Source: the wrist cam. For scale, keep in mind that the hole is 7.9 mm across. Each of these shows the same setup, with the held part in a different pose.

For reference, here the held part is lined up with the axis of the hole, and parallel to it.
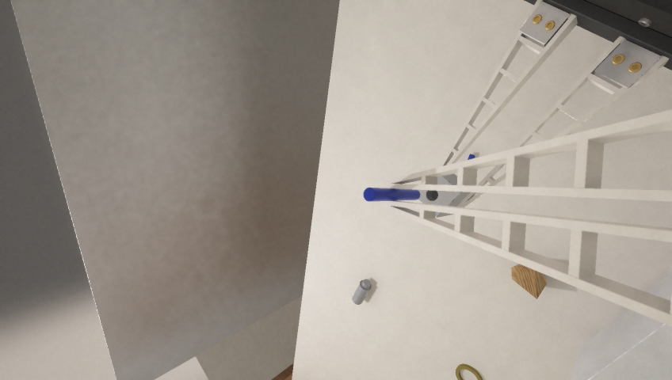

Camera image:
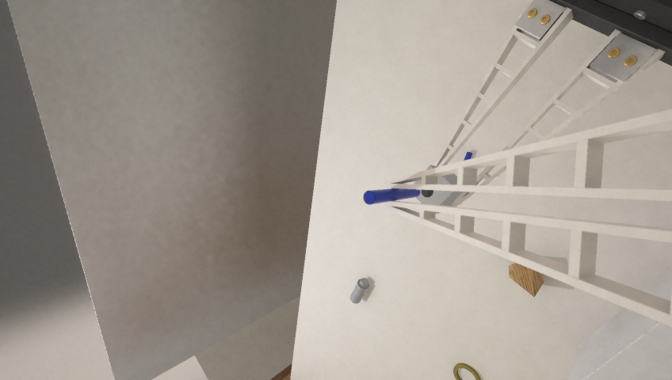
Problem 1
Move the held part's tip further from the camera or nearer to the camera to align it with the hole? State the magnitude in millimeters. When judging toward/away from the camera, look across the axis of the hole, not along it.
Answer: 2 mm further

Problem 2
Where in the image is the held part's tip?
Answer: (415, 191)

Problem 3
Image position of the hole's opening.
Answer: (427, 191)

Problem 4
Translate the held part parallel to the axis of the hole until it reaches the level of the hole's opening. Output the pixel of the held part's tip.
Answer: (430, 192)

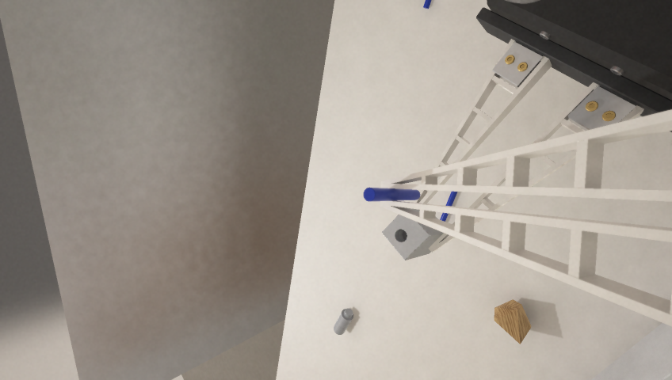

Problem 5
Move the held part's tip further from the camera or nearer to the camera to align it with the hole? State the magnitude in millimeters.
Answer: 12 mm further

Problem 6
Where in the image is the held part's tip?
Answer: (415, 194)

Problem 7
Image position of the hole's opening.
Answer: (400, 235)

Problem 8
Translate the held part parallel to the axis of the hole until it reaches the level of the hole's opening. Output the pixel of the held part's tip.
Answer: (420, 195)

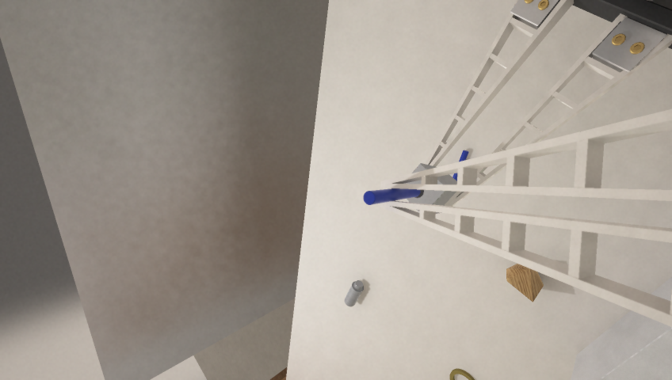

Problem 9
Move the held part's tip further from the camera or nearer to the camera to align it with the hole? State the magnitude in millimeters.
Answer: 3 mm further

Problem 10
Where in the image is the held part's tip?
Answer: (415, 191)

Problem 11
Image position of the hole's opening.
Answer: (417, 191)

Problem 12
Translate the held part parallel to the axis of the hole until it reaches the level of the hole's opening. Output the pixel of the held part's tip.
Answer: (421, 191)

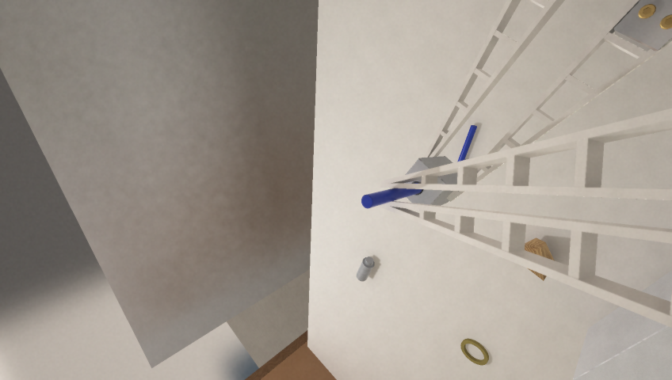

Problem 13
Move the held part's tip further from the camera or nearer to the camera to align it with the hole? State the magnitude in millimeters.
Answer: 1 mm further

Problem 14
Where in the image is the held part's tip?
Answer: (417, 188)

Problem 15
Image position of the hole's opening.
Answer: (416, 188)

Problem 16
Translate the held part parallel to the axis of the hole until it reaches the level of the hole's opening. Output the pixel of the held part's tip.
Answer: (417, 188)

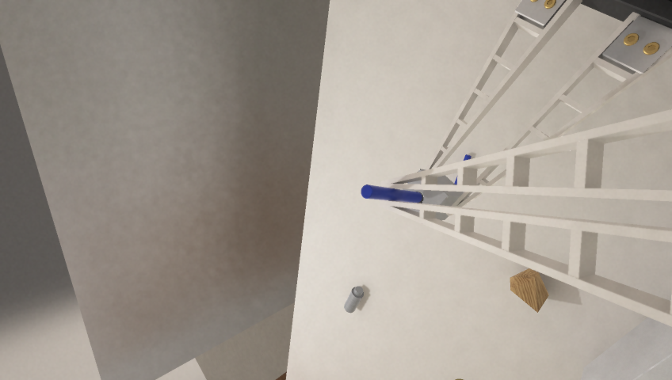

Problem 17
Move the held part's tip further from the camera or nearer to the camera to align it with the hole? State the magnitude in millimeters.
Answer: 1 mm further

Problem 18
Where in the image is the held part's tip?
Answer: (417, 197)

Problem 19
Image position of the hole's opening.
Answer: (416, 198)

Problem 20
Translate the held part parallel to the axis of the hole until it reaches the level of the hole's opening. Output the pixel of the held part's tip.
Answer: (418, 197)

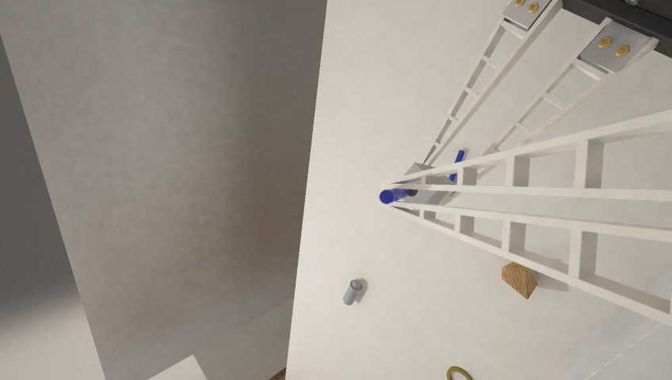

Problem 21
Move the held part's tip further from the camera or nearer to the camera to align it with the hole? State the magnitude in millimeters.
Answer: 1 mm nearer

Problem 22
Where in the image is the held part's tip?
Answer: (403, 192)

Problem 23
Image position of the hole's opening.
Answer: (411, 190)

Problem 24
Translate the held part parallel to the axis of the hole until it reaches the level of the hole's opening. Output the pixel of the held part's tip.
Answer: (410, 192)

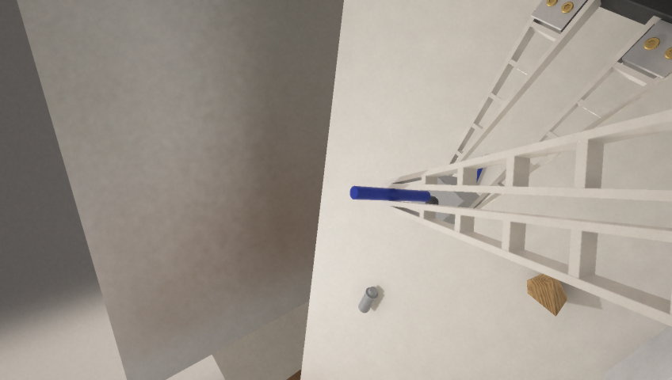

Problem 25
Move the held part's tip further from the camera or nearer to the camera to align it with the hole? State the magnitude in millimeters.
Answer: 2 mm further

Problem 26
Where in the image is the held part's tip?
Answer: (426, 196)

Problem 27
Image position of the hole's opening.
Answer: (431, 202)

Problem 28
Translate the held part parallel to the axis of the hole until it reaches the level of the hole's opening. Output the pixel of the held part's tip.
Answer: (434, 196)
